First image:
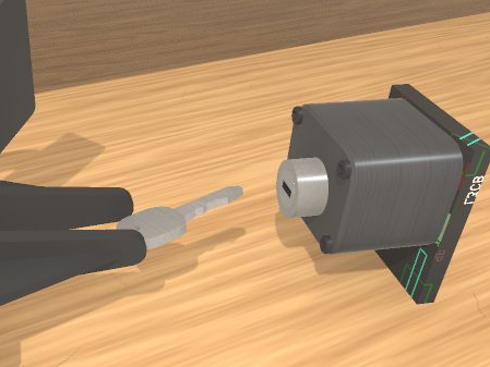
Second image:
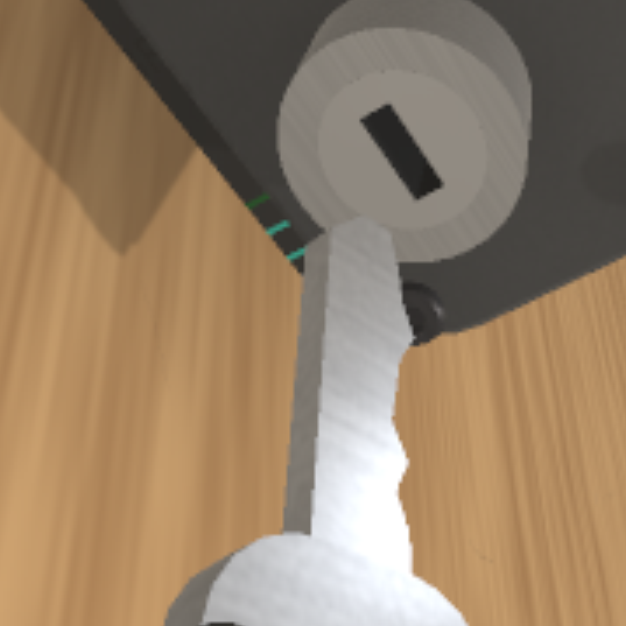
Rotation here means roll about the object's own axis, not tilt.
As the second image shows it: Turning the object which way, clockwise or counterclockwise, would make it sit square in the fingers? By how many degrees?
11 degrees clockwise

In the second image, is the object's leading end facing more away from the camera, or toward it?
away
